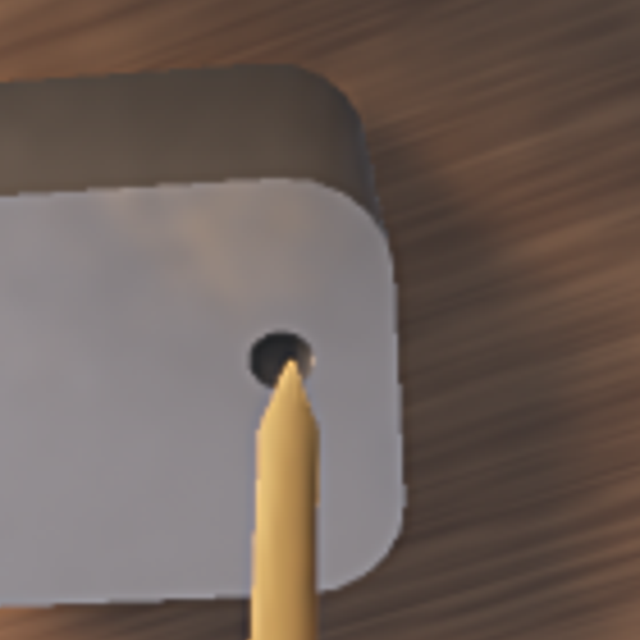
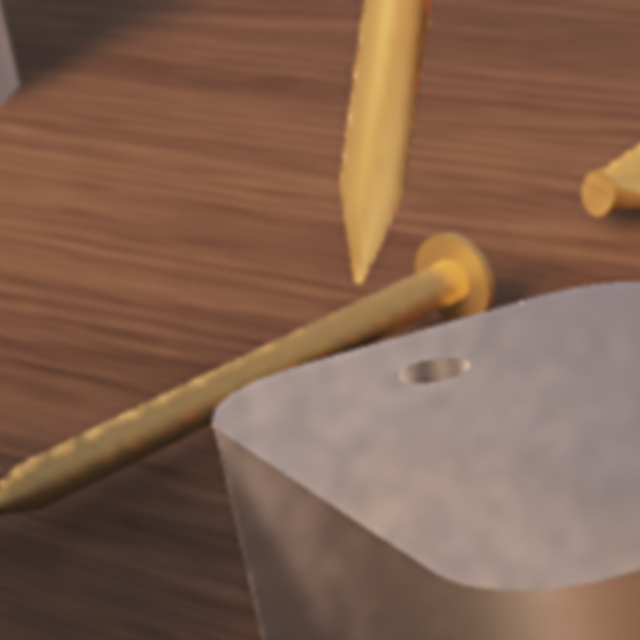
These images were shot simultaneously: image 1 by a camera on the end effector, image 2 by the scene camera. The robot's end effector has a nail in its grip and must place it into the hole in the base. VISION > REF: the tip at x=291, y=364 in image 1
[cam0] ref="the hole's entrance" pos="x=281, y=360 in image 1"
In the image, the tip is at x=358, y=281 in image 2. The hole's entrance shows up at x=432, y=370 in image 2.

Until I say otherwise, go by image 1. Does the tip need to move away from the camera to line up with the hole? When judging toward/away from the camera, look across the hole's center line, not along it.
Yes
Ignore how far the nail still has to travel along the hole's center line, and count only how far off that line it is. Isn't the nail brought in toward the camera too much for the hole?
Yes
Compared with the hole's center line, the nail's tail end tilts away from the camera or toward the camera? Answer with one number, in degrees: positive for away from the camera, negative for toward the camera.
17.6
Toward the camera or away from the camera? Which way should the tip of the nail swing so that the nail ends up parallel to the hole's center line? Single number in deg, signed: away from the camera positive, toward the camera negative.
17.6
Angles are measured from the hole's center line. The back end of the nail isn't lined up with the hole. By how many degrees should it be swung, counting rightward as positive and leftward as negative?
+5.2°
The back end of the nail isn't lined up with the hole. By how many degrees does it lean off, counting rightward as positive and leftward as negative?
-5.2°
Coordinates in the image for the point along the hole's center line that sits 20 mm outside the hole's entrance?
x=293, y=496
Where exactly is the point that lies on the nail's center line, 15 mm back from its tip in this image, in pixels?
x=287, y=519
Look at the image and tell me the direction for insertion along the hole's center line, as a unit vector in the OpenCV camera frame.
[0.08, -0.37, 0.93]
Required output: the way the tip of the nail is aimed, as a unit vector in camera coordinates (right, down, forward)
[0.13, -0.64, 0.76]
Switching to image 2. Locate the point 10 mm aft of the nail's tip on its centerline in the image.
x=377, y=145
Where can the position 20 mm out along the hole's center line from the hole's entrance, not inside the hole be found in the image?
x=383, y=105
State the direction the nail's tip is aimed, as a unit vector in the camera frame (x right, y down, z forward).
[-0.20, 0.92, 0.33]
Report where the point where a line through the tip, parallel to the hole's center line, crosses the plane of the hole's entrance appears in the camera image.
x=378, y=383
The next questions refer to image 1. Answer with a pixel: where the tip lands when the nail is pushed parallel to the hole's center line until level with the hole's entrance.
x=286, y=316
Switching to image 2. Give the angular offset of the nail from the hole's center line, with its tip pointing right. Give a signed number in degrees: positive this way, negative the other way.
-18.2
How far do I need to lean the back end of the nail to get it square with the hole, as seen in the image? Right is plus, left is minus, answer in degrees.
-18.2°
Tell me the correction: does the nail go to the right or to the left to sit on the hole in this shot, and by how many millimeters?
To the right, 4 millimeters
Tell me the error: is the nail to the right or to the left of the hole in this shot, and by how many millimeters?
To the left, 4 millimeters
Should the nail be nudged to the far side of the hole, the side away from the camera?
Yes
